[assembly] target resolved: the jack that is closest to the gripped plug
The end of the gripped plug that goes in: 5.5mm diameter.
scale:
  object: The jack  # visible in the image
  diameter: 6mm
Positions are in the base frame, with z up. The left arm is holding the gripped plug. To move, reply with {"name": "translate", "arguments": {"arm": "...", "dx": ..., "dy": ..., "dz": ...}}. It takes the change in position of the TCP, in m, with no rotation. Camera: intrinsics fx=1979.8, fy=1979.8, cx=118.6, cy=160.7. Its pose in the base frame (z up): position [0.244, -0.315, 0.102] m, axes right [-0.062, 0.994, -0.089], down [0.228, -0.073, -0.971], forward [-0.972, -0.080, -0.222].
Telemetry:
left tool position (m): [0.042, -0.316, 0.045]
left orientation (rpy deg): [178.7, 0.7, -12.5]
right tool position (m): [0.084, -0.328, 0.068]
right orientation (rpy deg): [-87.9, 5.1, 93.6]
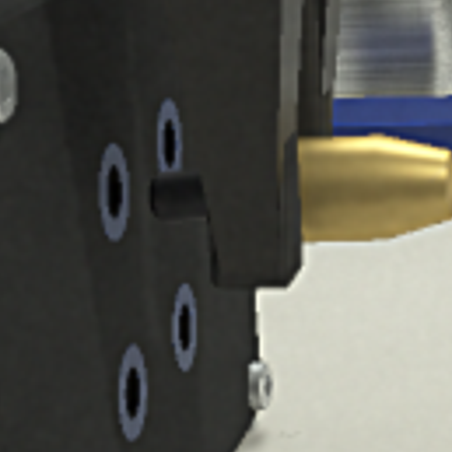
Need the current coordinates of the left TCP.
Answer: [0.042, -0.316, 0.045]

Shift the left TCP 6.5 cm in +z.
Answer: {"name": "translate", "arguments": {"arm": "left", "dx": 0.000, "dy": 0.000, "dz": 0.065}}
